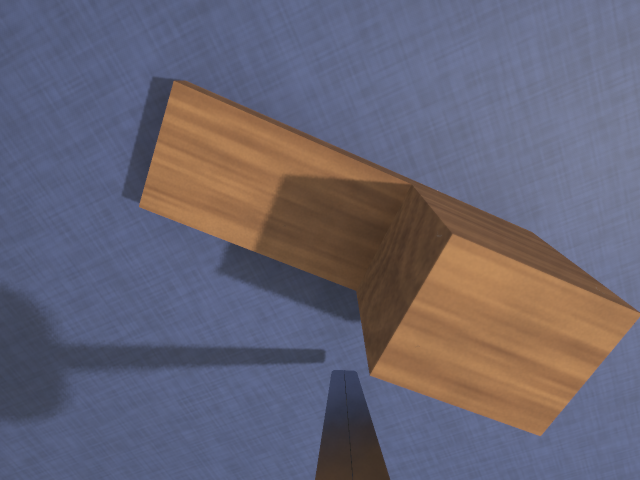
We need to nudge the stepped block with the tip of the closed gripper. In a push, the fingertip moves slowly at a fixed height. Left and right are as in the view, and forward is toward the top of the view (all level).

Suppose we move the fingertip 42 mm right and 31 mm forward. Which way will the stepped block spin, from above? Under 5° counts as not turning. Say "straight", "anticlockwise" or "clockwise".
anticlockwise
